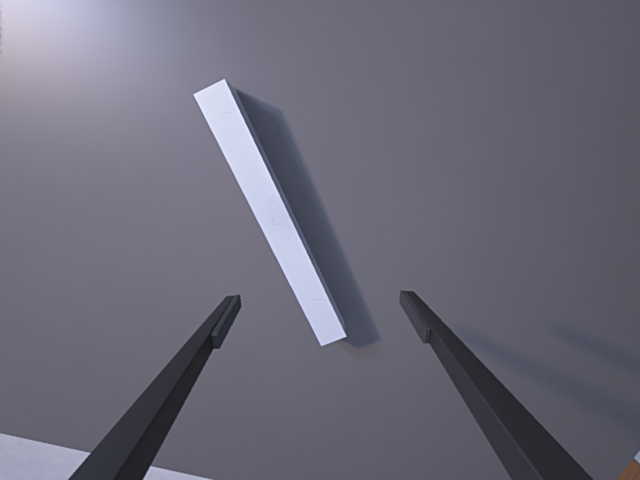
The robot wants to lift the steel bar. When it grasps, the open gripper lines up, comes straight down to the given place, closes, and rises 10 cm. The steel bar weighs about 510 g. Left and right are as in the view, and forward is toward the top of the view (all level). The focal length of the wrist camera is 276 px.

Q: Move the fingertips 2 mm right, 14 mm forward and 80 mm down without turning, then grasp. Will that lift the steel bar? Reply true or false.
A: false

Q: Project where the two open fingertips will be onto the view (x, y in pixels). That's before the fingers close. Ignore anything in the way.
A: [274, 223] and [370, 220]

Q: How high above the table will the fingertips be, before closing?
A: 8 mm

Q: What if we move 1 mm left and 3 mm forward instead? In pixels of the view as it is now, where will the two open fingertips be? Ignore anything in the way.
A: [239, 294] and [398, 290]

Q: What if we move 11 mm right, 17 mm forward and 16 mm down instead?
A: [273, 248] and [417, 244]

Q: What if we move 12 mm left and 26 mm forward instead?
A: [203, 239] and [372, 235]

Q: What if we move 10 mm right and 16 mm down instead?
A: [272, 283] and [411, 279]

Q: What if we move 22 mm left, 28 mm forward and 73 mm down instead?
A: [232, 204] and [334, 201]

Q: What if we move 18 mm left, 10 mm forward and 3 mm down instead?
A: [196, 274] and [355, 270]

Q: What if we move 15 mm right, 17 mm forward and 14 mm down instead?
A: [281, 249] and [427, 246]

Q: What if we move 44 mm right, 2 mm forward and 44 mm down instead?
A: [341, 258] and [456, 256]
